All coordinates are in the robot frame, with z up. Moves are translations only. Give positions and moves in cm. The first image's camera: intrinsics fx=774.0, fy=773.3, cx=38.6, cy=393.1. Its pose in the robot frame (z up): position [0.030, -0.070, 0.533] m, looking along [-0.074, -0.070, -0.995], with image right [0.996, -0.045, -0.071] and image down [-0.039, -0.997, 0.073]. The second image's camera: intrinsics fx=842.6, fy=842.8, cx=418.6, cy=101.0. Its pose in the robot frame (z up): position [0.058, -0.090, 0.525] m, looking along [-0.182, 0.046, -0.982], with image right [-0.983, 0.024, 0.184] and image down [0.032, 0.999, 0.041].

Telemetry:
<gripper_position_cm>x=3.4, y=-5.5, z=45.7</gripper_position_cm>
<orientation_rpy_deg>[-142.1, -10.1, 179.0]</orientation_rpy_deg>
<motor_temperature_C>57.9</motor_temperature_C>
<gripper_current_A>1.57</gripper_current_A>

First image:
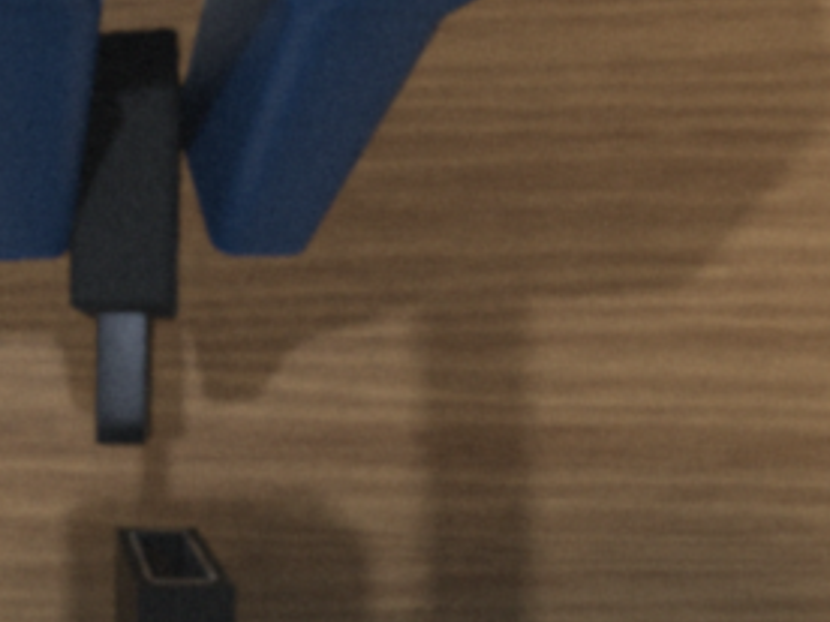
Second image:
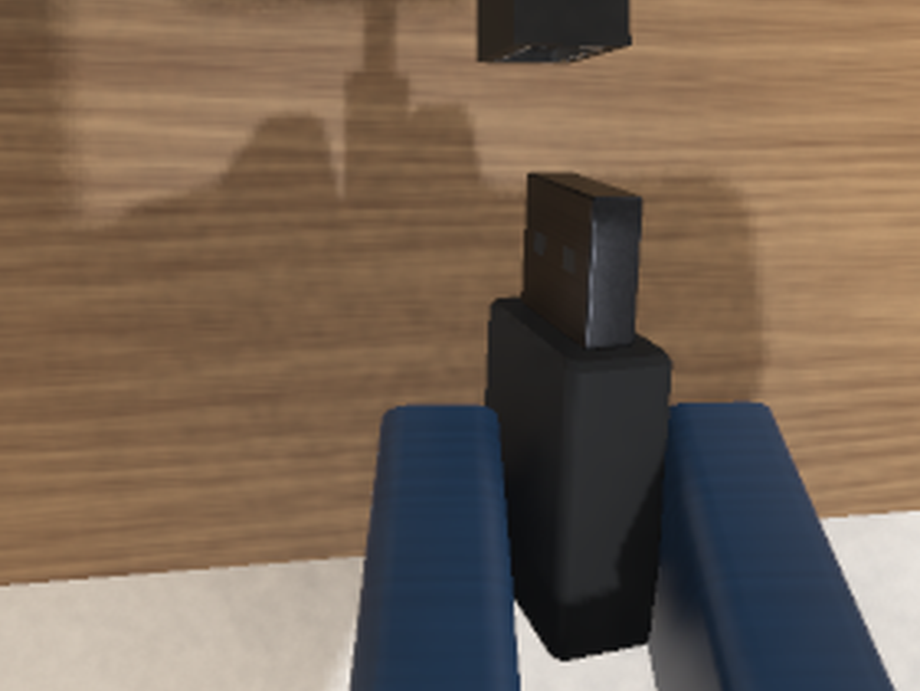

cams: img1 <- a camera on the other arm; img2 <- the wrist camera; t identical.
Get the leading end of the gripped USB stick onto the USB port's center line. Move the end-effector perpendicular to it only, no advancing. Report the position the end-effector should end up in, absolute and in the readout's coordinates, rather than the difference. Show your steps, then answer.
Now at x=3.4, y=-5.5, z=45.7
Move by x=0.4, y=0.0, z=0.3
x: 3.4 + 0.4 = 3.8
y: -5.5 + 0.0 = -5.5
z: 45.7 + 0.3 = 46.0
So: x=3.8, y=-5.5, z=46.0
